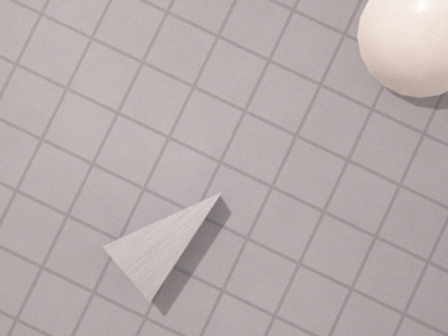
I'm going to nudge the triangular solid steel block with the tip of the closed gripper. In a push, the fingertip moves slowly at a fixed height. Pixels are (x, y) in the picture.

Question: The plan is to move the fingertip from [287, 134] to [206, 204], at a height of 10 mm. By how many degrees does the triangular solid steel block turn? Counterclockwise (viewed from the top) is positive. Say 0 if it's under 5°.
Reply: 0
